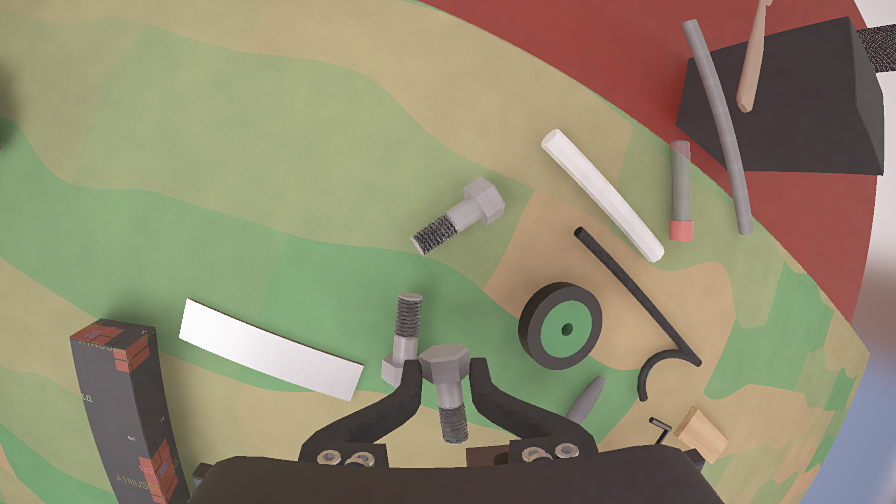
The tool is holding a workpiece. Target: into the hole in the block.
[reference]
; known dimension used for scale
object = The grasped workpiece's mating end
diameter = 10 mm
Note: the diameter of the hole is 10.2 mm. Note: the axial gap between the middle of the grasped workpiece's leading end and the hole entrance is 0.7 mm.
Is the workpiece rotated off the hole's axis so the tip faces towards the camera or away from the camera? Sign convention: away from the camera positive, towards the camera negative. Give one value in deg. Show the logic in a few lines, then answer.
If it were straight, the workpiece would be seen about 52° from end-on
It's seen about 57° from end-on
Its rear end leans 57 - 52 = 5° away from the camera, so its tip points towards the camera
=> -5
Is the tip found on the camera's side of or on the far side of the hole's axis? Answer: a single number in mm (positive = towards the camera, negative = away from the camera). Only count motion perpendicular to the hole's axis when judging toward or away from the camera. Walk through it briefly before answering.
Tip at [456, 438], hole at [507, 460]
Gap along the axis ≈ 0.7 mm
Pushed straight in, it lands at [456, 439]
Its miss has a component of 22.8 px away from the camera
Scale that way ≈ 1.67 px/mm
Offset = 22.8 / 1.67 = 13.7 mm
=> -13.7
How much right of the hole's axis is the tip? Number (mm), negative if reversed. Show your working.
Tip at [456, 438], hole at [507, 460]
Gap along the axis ≈ 0.7 mm
Pushed straight in, it lands at [456, 439]
Its miss has a component of 51.1 px left
Scale that way ≈ 2.73 px/mm
Offset = 51.1 / 2.73 = 18.7 mm
=> -18.7
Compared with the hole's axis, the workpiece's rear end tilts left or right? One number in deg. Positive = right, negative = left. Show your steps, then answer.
Tip at [456, 438]
30 mm back along its center line: [445, 368]
If it were straight, that would be at [452, 371]
The difference has a component of 6.7 px left
At about 2.83 px/mm, that's 6.7 / 2.83 = 2.4 mm
Its rear end leans asin(2.4 / 30) = 5° that way, so its tip points right
=> -5
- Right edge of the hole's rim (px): [521, 460]
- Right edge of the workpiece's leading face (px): [468, 437]
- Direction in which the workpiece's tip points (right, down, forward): [0.13, 0.99, 0.09]
